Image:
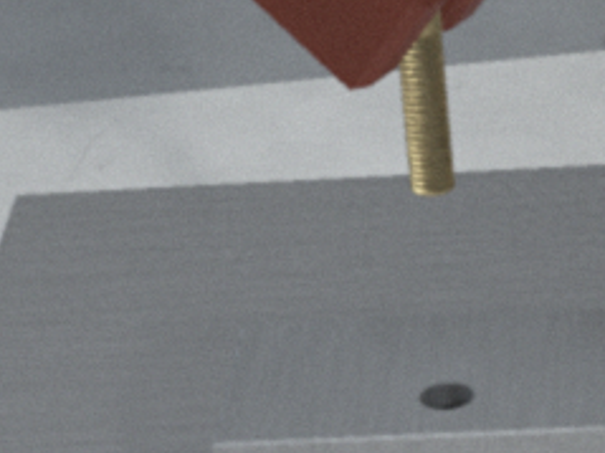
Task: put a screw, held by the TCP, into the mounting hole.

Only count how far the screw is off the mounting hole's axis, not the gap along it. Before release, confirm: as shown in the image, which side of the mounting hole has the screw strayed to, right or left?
Right
